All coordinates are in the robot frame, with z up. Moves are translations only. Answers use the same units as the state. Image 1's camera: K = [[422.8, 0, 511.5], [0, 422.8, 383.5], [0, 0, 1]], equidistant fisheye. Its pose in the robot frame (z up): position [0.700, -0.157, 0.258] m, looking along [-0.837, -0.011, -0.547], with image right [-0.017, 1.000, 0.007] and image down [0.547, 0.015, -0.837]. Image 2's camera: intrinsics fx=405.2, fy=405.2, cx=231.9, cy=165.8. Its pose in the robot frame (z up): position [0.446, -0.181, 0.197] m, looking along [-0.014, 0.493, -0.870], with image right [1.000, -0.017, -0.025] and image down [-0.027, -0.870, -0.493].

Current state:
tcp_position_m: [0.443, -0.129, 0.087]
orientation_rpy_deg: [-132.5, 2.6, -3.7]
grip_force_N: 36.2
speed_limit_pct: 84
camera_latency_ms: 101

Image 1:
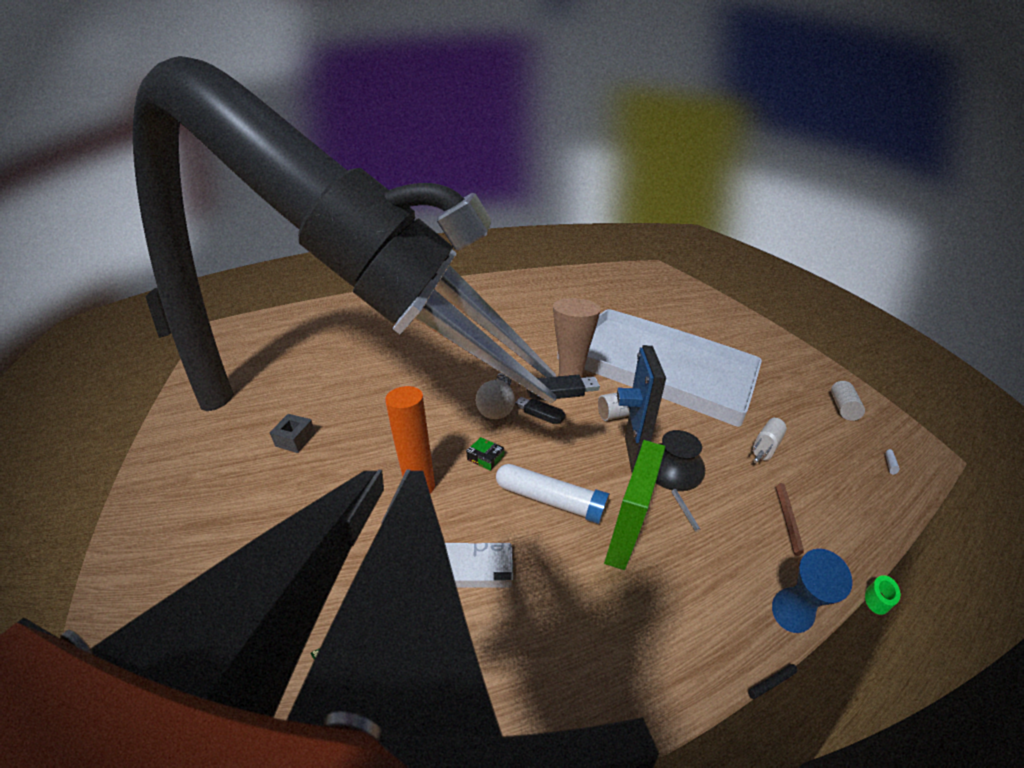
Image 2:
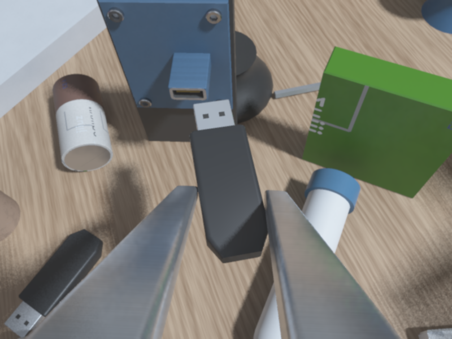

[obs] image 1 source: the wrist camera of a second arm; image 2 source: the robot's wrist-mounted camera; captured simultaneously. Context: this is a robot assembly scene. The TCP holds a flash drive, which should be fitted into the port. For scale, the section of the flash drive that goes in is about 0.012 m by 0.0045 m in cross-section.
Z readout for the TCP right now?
0.087 m

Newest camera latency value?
101 ms
